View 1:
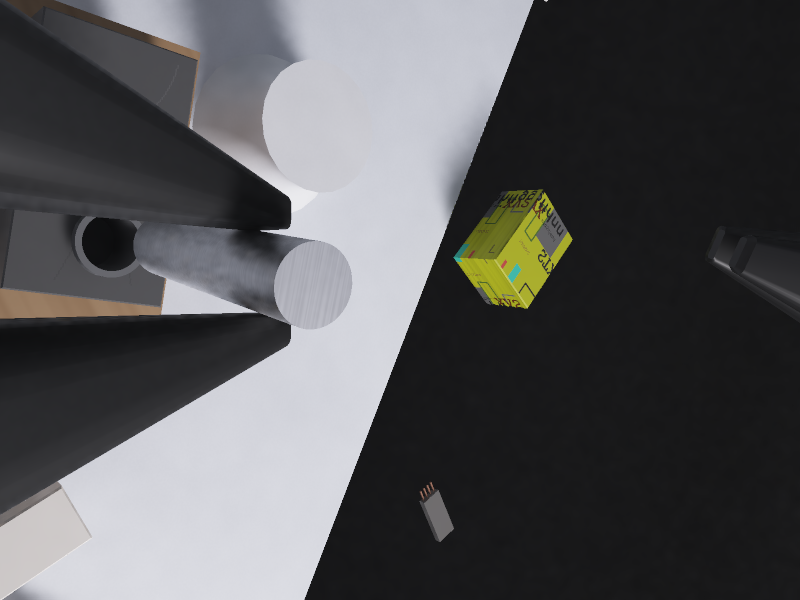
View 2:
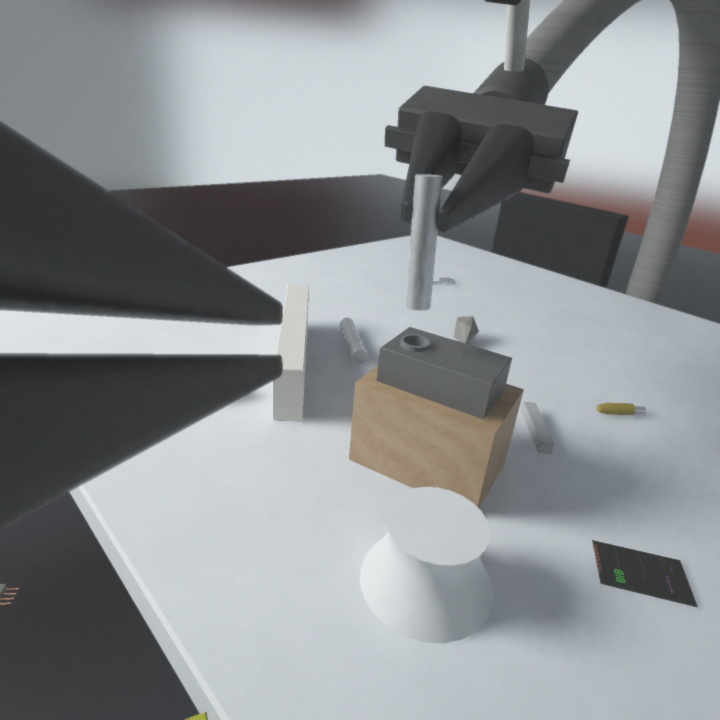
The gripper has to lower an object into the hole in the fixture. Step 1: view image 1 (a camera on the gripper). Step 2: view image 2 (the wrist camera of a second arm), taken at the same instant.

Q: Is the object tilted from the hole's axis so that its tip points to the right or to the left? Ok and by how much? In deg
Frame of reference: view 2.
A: 3.1 deg right
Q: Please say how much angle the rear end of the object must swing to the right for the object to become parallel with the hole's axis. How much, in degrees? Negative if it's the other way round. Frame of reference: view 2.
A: 3.1
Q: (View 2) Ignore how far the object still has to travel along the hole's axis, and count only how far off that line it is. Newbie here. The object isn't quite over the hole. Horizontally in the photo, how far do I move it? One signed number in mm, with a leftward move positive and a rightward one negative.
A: -1.2 mm
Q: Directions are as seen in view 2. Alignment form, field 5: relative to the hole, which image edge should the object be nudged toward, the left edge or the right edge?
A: Right edge
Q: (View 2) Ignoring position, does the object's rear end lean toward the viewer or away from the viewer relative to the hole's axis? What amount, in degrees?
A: 3.7 deg away
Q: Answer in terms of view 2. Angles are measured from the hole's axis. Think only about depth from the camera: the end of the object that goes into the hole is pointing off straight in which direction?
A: Toward the camera
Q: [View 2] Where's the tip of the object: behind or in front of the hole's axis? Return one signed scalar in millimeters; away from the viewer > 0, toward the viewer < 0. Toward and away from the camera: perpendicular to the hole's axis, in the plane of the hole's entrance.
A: -4.2
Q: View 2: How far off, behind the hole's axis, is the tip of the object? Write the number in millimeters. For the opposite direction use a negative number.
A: -4.2
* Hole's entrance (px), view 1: (112, 242)
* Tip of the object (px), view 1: (163, 245)
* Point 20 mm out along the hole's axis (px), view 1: (139, 244)
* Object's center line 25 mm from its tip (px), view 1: (203, 256)
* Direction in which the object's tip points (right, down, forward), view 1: [-0.59, -0.15, 0.79]
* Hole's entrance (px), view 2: (415, 340)
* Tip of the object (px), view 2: (418, 306)
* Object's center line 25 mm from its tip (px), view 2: (421, 263)
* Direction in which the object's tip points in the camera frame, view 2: [-0.03, 0.92, 0.40]
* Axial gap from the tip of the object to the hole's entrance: 23.6 mm
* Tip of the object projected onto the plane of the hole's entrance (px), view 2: (413, 343)
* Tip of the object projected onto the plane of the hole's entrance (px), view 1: (129, 243)
